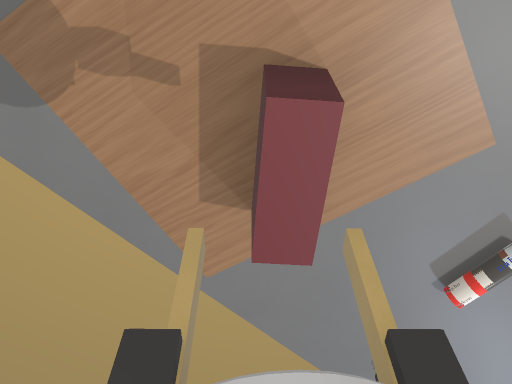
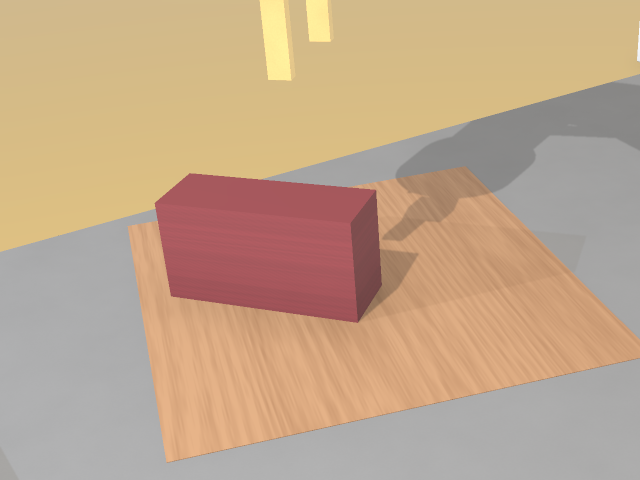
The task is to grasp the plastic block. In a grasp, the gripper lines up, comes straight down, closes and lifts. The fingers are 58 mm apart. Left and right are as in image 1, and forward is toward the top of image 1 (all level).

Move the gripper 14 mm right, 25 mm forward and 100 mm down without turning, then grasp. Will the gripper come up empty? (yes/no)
no

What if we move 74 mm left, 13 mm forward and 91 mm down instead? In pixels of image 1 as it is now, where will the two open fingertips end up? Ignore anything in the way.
(91, 122) and (191, 123)

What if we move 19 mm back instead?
(207, 273) and (339, 273)

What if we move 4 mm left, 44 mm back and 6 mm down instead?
(202, 300) and (322, 301)

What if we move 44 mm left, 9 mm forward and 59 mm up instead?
(27, 349) and (233, 349)

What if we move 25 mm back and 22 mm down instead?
(212, 250) and (330, 251)

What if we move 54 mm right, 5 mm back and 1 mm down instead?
(333, 245) and (469, 246)

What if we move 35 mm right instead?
(289, 238) and (428, 239)
